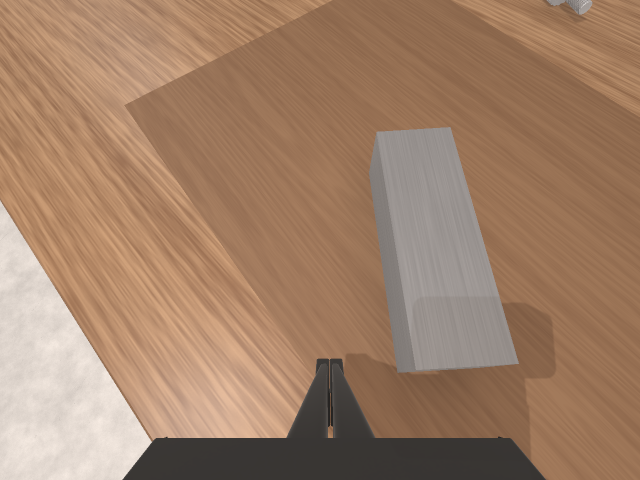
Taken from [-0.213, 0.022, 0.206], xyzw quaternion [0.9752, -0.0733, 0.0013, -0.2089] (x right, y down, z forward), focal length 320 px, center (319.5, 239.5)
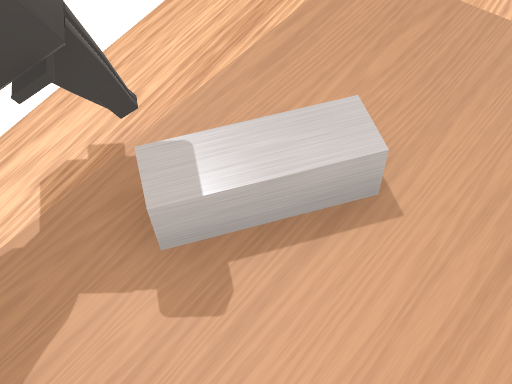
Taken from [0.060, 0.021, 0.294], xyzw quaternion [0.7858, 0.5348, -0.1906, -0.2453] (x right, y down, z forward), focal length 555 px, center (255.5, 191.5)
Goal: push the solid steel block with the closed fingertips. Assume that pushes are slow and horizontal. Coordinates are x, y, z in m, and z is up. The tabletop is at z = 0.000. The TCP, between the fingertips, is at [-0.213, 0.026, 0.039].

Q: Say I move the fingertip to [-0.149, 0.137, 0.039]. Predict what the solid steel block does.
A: It slides, and turns clockwise by about 10° (seen from above).

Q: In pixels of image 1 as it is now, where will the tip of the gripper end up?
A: [402, 168]

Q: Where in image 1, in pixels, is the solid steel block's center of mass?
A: [425, 244]
